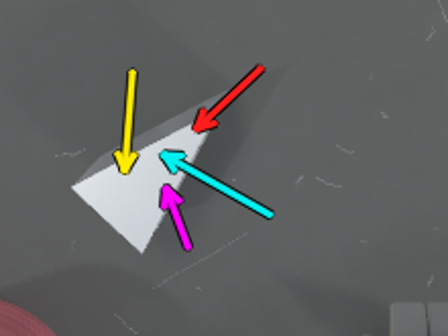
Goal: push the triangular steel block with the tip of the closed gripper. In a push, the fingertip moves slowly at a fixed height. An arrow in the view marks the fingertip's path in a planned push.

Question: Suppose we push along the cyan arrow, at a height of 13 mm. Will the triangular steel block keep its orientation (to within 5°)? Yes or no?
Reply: No
